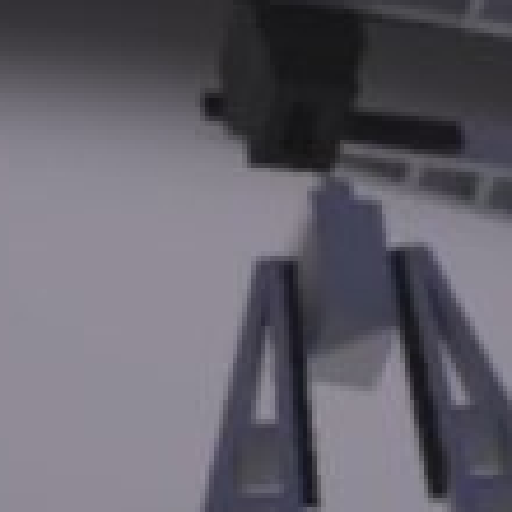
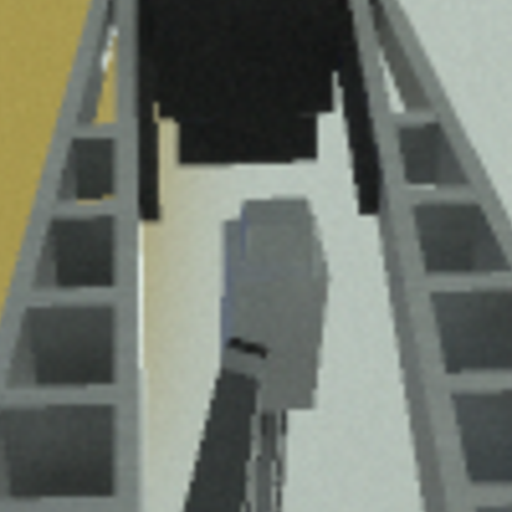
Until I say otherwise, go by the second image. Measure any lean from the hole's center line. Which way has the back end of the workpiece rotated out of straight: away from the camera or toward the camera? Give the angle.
Away from the camera, 3°
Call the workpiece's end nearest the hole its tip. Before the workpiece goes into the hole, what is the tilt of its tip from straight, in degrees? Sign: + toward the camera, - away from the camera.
+3°
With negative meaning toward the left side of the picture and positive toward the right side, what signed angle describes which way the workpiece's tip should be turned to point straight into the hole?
-3°
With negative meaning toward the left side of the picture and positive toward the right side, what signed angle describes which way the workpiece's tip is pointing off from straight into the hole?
+3°
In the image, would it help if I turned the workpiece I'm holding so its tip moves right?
No
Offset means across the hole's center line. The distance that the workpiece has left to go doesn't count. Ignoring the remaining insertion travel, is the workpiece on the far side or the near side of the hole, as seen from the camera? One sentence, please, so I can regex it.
It is on the near side.
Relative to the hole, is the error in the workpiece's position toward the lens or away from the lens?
Toward the lens
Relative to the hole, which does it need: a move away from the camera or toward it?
away
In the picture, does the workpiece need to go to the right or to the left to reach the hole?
It needs to go to the left.
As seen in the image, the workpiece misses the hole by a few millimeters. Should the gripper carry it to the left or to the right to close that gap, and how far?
To the left, 3.1 mm
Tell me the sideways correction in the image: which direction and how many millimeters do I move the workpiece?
Left, 3.1 mm
